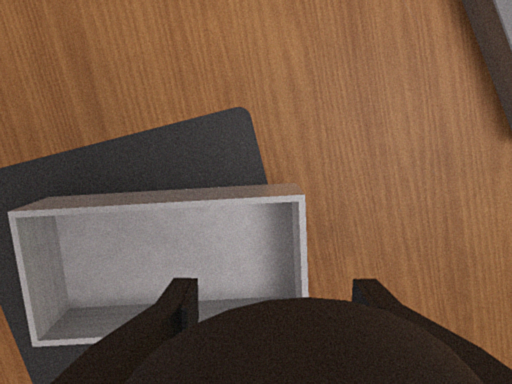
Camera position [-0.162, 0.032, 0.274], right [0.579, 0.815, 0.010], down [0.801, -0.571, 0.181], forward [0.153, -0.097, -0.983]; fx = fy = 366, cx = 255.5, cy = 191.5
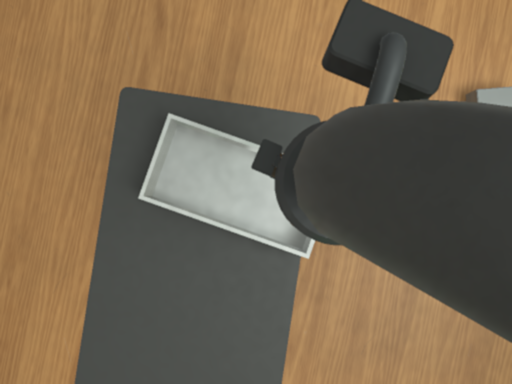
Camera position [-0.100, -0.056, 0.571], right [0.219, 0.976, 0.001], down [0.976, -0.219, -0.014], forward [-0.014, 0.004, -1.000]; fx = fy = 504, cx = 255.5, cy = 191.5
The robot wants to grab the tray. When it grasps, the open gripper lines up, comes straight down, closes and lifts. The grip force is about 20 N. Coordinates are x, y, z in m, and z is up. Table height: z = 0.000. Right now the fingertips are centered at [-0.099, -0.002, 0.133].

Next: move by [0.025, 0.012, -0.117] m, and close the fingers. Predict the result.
It's held firmly, and lifts cleanly.
